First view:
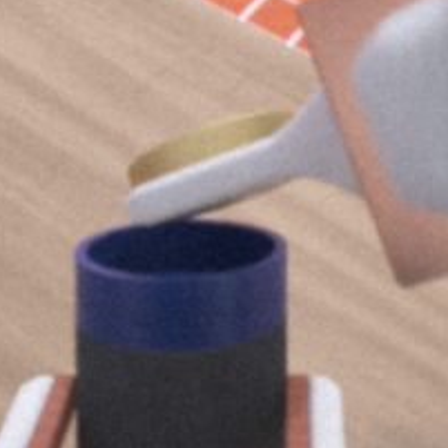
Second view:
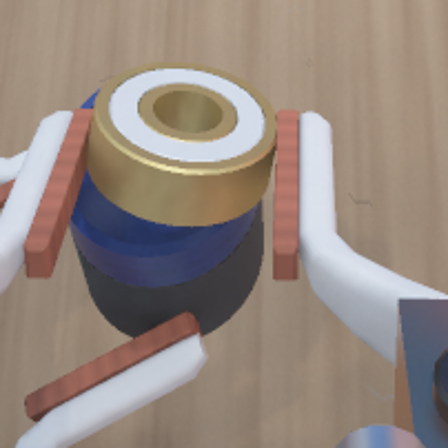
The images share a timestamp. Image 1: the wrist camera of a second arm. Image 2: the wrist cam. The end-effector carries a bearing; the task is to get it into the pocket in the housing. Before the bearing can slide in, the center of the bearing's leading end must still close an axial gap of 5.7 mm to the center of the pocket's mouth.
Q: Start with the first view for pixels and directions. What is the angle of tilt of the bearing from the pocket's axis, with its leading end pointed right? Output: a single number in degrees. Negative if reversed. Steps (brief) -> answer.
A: Leading end at [228, 194]
10 mm back along its center line: [202, 113]
If it were straight, that would be at [228, 108]
The difference has a component of 25.7 px left
At about 8.61 px/mm, that's 25.7 / 8.61 = 3.0 mm
Its rear end leans asin(3.0 / 10) = 17° that way, so its leading end points right
=> 17

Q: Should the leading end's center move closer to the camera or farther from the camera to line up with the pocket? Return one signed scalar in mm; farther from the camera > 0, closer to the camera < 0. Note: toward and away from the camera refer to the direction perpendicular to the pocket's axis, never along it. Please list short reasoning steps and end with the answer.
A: The first view: leading end at [228, 194], pocket at [182, 246]
The second view: leading end at [179, 161], pocket at [158, 152]
Let g be the gap along the axis, d the offset away from the first view's camera, and s the offset to the right in the first view
s ≈ 5.3 mm
In the first view it looks 5.7 mm out along the axis: 0.96 g + 0.28 d - 0.01 s = 5.7
In the second view it looks 2.0 mm across the axis (right is positive): 0.98 d + 0.21 s = 2.0
Solving: g = 5.7 mm, d = 0.9 mm
=> -0.9

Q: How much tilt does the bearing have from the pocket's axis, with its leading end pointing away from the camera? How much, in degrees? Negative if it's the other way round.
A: -23
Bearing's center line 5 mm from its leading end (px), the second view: [186, 121]
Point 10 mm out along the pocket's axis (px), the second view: [150, 104]
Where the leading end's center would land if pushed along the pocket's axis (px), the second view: [183, 186]
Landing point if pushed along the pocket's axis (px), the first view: [228, 242]

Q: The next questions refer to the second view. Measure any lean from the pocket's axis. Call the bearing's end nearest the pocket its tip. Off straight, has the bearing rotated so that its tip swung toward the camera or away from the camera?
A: Toward the camera

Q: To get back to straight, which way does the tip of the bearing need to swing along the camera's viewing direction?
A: Away from the camera
